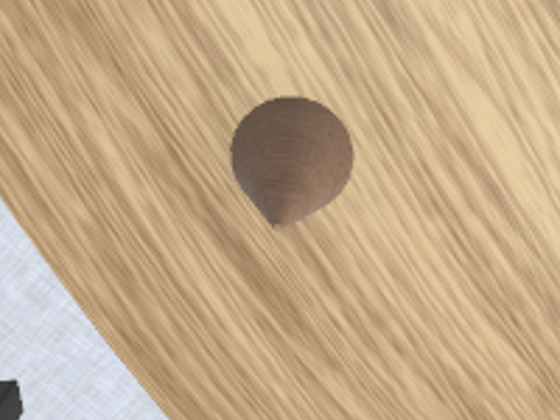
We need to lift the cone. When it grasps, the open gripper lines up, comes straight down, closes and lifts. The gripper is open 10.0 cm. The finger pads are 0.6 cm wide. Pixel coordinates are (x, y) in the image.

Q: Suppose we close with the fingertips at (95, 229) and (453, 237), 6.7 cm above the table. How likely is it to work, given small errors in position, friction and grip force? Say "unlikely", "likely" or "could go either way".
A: unlikely
